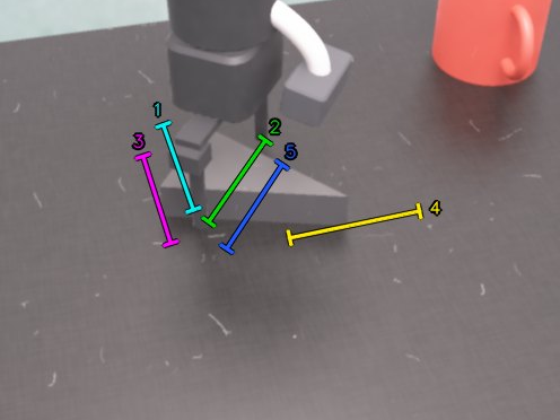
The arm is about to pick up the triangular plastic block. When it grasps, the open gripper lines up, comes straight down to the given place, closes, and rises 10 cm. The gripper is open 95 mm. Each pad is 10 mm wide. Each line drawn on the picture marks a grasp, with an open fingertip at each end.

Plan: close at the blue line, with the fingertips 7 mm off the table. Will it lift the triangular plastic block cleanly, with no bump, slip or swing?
Yes
